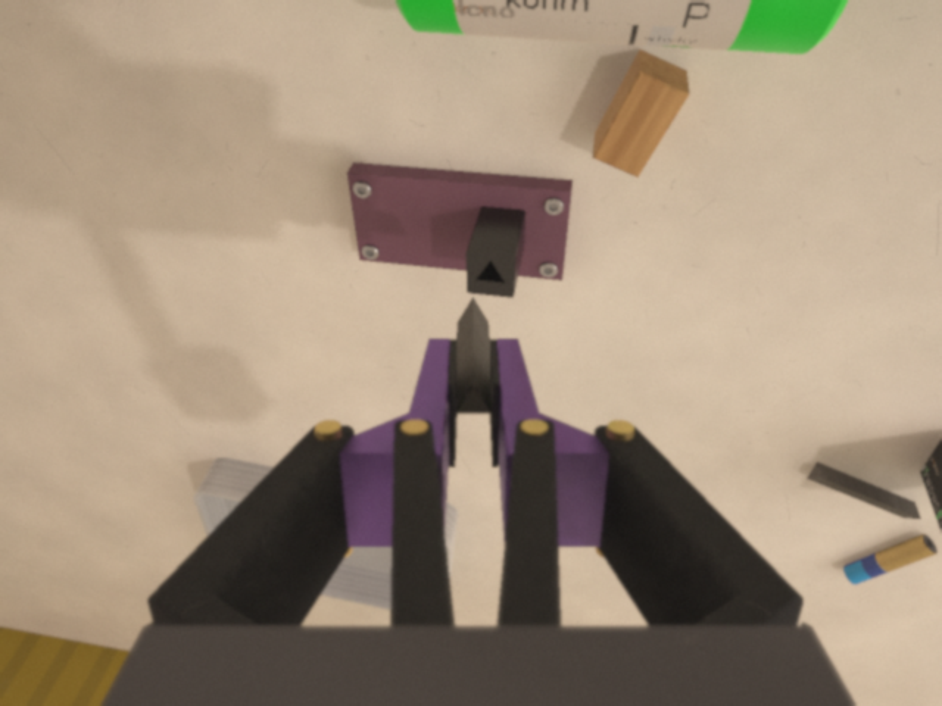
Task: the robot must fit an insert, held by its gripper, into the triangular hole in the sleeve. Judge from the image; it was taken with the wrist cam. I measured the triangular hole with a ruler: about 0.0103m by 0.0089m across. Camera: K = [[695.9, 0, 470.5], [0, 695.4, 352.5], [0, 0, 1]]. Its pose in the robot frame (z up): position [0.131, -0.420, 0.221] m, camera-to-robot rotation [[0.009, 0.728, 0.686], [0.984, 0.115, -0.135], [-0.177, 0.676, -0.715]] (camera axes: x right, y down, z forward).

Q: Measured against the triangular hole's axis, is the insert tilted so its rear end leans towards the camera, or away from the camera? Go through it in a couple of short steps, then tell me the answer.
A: Tip at (473, 313)
50 mm back along its center line: (473, 395)
If it were straight, that would be at (436, 444)
The difference has a component of 45.9 px towards the camera
At about 2.74 px/mm, that's 45.9 / 2.74 = 16.8 mm
Its rear end leans asin(16.8 / 50) = 20° that way, so its tip points away from the camera
Final answer: towards
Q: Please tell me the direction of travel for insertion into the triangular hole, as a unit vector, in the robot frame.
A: [0.00, 0.00, -1.00]
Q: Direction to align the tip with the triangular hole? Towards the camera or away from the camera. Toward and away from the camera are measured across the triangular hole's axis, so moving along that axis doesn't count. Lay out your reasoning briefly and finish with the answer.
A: Tip at (473, 313), triangular hole at (490, 274)
Gap along the axis ≈ 31.2 mm
Pushed straight in, it lands at (489, 252)
Its miss has a component of 21.1 px towards the camera
Scale that way ≈ 2.44 px/mm
Offset = 21.1 / 2.44 = 8.6 mm
Final answer: away
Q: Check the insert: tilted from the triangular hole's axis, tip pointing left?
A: yes
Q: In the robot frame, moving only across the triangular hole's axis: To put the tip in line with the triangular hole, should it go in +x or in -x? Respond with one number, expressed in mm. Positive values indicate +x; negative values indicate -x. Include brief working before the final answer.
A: Move right ≈ 2.1 mm, along [0.20, 0.98, 0.00]
Move away from the camera ≈ 8.7 mm, along [0.98, -0.20, 0.00]
x: 2.1 × 0.2 + 8.7 × 0.98 = 8.9 mm
Final answer: 8.9
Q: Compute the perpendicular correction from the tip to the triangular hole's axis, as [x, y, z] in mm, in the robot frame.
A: [8.9, 0.3, 0.0]
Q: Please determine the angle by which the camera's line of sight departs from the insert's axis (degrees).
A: 22
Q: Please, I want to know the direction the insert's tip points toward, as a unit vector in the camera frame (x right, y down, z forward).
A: [0.00, -0.43, 0.90]
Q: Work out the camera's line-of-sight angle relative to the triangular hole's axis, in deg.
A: 38
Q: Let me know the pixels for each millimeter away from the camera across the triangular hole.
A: 2.4
